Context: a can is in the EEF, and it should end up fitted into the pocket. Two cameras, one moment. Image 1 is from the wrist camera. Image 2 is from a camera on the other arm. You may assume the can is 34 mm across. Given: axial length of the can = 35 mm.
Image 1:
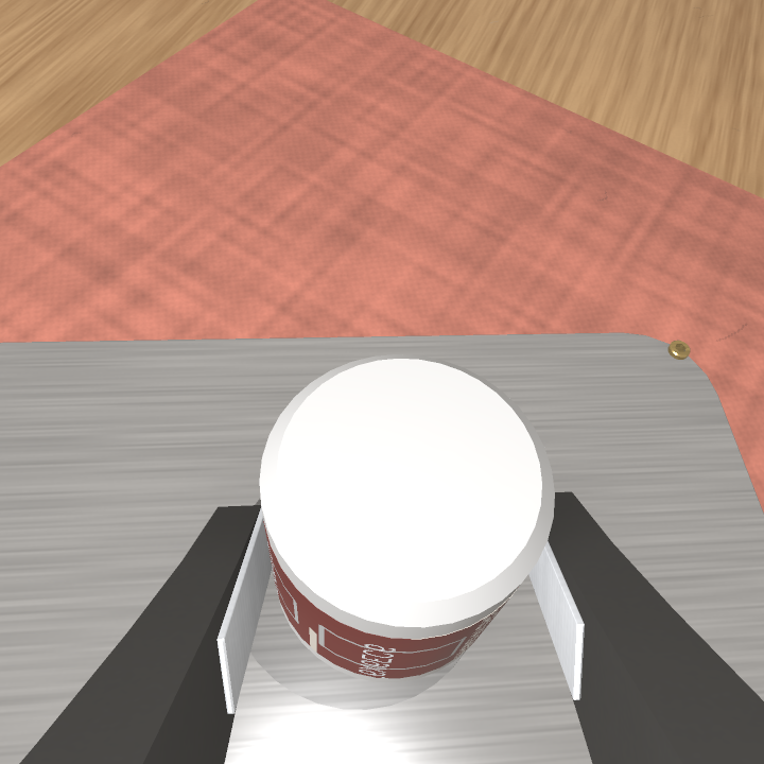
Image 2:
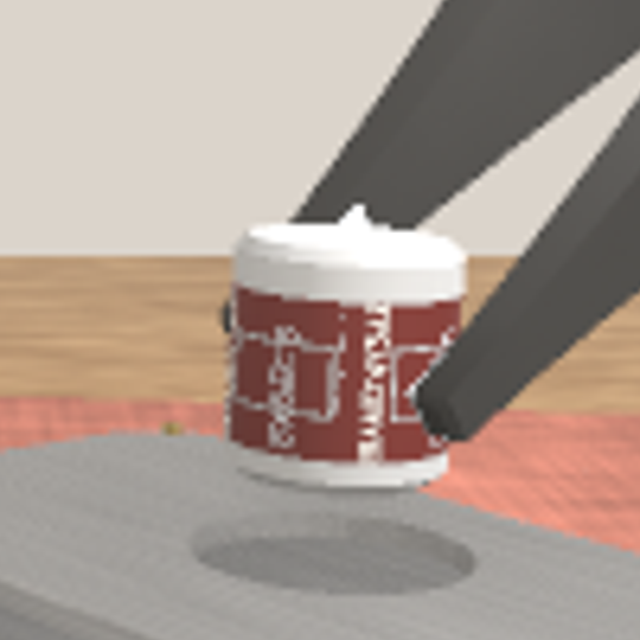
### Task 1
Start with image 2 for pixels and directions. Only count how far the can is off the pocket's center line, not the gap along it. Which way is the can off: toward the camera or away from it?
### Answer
Away from the camera, 5 mm.
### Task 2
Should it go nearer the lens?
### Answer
Yes
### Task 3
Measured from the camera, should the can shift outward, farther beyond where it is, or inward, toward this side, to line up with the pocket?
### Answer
Inward
